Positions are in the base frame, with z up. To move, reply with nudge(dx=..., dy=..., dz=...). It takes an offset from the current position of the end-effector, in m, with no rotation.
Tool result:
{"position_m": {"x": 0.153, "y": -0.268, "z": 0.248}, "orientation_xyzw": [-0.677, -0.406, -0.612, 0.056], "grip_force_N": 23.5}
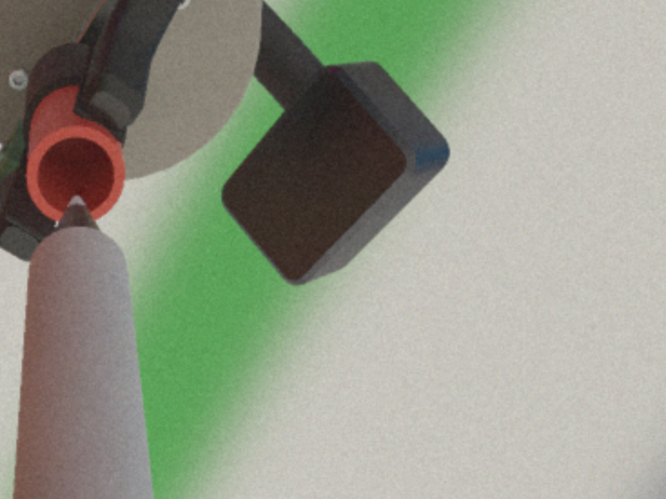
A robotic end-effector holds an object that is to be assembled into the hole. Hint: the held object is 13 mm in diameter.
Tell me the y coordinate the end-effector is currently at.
-0.268 m

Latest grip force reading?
23.5 N
